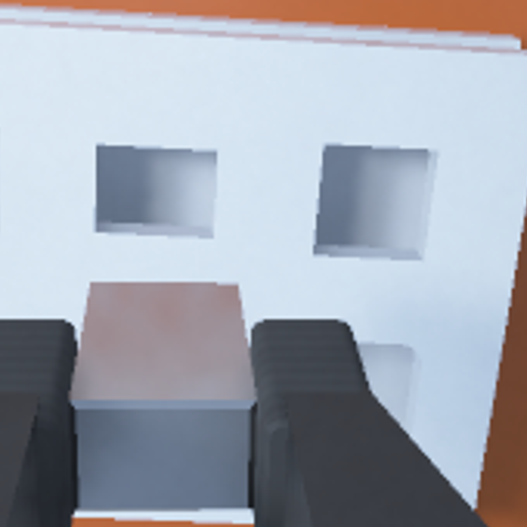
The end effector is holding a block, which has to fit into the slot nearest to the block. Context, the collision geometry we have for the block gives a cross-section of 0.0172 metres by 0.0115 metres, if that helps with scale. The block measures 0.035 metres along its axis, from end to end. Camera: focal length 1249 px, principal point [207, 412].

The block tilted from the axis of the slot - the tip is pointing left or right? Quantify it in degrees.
0°

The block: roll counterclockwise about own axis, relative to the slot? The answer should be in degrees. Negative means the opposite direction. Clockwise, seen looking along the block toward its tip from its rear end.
3

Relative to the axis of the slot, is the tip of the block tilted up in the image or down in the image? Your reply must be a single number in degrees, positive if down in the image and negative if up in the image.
0

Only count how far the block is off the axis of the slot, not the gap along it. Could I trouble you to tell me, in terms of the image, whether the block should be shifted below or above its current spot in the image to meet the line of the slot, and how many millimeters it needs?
Below, 5.2 mm

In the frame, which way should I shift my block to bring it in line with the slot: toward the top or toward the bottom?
bottom

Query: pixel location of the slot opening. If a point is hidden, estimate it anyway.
[156, 192]

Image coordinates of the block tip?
[164, 327]

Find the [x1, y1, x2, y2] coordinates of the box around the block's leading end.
[96, 286, 232, 367]

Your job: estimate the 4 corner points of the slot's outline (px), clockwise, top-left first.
[96, 144], [219, 151], [213, 238], [94, 232]

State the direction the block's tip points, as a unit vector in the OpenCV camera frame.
[-0.03, -0.41, 0.91]

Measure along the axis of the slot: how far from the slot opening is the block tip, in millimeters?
Can't tell exactly when looking along the axis: roughly 75 to 99 mm. A side view would help.

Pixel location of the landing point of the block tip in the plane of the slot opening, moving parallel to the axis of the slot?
[166, 163]
